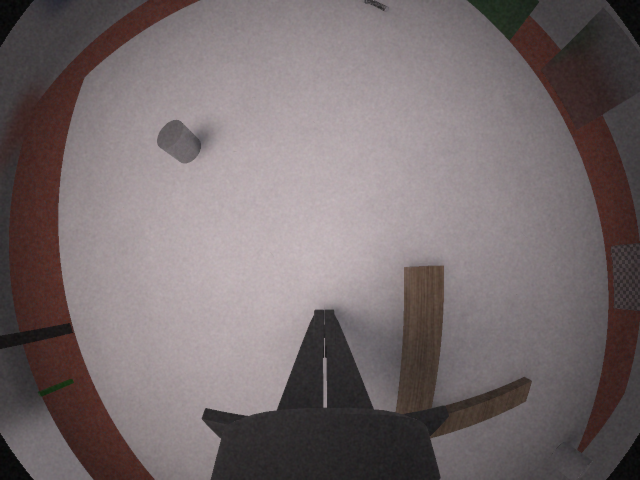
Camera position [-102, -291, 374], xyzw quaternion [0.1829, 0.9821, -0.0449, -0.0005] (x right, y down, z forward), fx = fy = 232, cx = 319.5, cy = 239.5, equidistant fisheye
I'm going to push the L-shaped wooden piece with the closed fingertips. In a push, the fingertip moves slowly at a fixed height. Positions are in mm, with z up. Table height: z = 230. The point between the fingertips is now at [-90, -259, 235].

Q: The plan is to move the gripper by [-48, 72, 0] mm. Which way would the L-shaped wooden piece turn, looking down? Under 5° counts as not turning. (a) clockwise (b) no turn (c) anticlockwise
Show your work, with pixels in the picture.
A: The push goes from [324, 315] to [425, 377].
In the picture, it goes mostly right.
The center of mass is at [452, 389].
The push's line passes through the center of mass.
Pushing right, through the center of mass, slides it with almost no turn.
Answer: b
